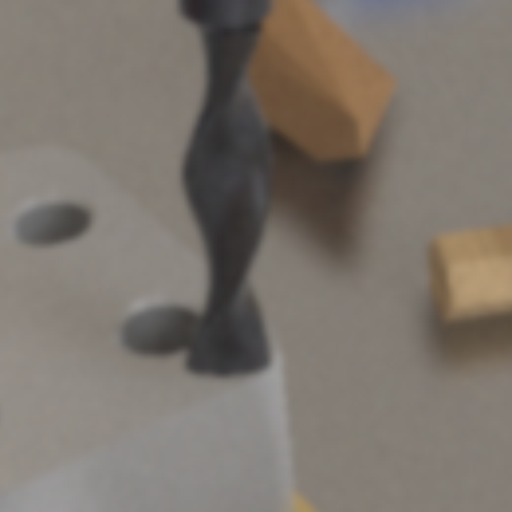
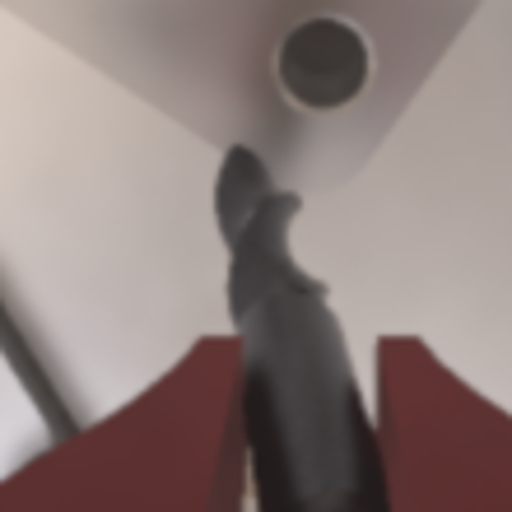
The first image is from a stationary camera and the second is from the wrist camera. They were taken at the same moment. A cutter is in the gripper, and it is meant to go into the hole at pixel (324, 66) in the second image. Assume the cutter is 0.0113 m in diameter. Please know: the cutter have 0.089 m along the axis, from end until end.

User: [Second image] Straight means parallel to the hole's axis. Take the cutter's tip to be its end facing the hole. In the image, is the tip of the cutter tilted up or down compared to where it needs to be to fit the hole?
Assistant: up
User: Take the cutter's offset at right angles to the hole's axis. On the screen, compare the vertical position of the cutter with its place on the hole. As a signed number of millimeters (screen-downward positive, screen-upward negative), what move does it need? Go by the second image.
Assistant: -14.3 mm
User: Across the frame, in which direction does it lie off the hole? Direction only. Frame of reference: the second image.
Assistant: left
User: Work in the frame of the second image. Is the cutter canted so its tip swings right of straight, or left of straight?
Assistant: Left
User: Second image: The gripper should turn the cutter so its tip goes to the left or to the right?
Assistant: So the tip goes to the right.
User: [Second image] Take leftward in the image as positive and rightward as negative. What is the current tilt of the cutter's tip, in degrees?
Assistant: 6°
